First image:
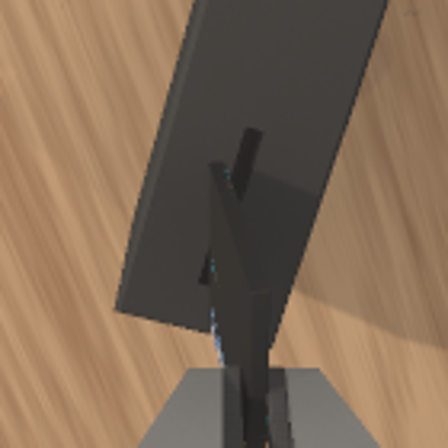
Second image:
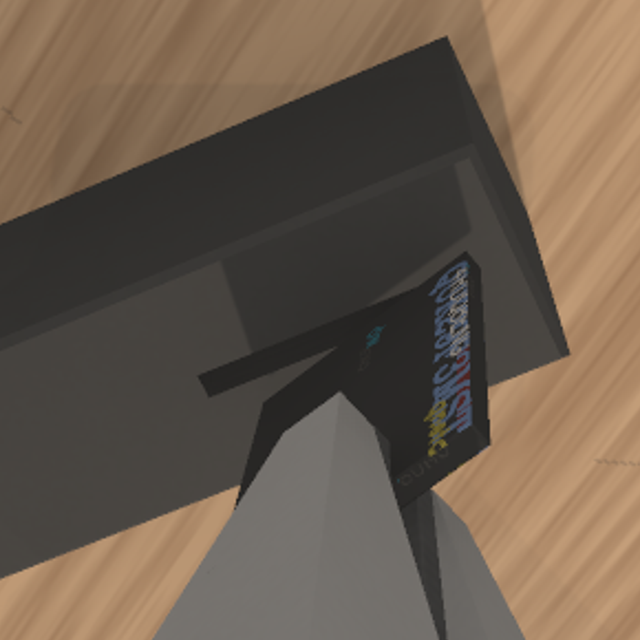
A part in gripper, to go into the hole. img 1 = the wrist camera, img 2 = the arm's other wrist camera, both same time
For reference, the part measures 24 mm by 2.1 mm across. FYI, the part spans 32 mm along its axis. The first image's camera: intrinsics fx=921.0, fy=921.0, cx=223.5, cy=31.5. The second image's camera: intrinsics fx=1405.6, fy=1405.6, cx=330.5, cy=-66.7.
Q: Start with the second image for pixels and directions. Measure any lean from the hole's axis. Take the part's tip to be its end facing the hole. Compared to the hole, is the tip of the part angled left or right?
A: Right.
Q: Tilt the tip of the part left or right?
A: Left
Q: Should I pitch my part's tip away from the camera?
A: No.
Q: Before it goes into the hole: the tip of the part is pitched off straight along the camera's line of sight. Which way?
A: Away from the lens
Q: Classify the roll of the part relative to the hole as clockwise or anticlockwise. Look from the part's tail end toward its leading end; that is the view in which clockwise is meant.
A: anticlockwise
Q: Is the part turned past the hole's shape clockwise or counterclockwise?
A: counterclockwise
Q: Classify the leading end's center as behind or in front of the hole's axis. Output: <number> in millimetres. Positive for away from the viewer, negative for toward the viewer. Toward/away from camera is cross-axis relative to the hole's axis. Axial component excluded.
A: -1
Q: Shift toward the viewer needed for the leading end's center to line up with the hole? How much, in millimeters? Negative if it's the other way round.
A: -1
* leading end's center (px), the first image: (216, 242)
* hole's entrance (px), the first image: (230, 209)
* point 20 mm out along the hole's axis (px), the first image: (231, 286)
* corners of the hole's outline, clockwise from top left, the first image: (245, 126), (264, 131), (215, 287), (197, 283)
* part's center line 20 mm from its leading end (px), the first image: (240, 326)
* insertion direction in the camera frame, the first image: [0.00, -0.27, 0.96]
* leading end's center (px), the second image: (370, 335)
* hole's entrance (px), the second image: (322, 338)
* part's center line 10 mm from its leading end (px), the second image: (364, 385)
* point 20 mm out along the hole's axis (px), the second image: (321, 476)
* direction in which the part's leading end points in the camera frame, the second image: [0.08, -0.15, 0.99]
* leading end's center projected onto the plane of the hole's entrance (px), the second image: (370, 326)
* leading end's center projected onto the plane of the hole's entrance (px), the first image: (216, 236)
